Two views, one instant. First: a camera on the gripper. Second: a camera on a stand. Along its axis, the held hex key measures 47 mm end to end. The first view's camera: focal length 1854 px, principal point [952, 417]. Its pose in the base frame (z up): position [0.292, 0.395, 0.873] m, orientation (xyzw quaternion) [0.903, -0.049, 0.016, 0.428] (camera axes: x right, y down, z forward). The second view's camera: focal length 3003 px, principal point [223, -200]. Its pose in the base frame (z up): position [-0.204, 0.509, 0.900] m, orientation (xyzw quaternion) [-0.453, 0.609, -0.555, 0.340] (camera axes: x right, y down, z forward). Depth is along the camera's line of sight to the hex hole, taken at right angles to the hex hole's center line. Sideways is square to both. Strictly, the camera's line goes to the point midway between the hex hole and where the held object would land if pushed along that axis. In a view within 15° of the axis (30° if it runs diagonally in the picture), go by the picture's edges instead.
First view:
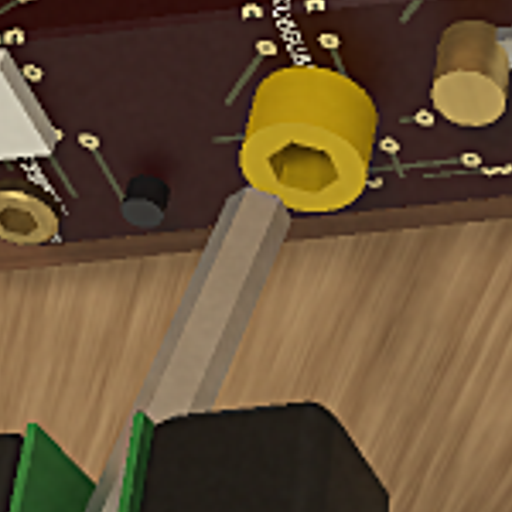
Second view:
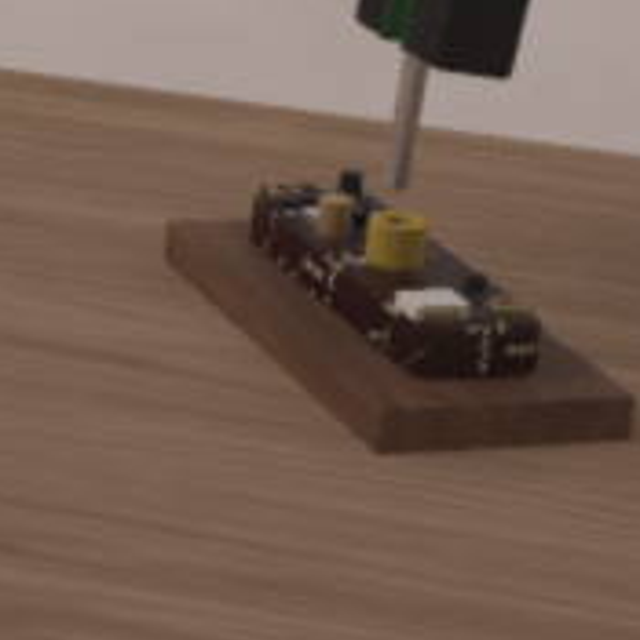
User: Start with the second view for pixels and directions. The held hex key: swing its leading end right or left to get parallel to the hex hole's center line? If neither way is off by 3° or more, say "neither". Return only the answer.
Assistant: Right
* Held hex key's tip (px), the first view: [261, 206]
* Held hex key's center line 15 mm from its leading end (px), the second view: [408, 104]
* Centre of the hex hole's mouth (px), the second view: [398, 220]
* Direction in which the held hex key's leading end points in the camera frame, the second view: [-0.14, 0.95, 0.29]
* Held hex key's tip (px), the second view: [394, 186]
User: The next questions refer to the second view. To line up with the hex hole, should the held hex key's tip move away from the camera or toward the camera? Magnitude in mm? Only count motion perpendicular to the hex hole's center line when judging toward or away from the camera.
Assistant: 2.5 mm away
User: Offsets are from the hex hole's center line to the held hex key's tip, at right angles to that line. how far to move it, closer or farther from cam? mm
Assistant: farther, 2.5 mm
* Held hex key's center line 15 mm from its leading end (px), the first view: [199, 347]
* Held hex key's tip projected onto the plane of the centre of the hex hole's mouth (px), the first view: [274, 150]
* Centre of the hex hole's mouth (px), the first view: [303, 168]
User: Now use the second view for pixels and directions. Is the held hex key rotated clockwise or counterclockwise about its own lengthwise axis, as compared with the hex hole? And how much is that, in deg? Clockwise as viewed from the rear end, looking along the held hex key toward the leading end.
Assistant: 0.0°
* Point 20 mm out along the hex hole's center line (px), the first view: [264, 347]
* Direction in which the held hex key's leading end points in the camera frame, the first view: [0.08, -0.78, 0.62]
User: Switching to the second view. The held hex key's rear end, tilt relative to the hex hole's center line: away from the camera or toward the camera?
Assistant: Toward
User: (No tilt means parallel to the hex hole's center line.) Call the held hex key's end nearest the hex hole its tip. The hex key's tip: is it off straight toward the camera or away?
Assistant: Away, by 7.7°.
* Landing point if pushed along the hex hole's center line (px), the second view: [390, 223]
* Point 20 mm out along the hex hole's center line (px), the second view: [409, 106]
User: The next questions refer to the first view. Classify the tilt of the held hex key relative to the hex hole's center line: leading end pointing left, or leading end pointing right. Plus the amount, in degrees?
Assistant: 7.5° right
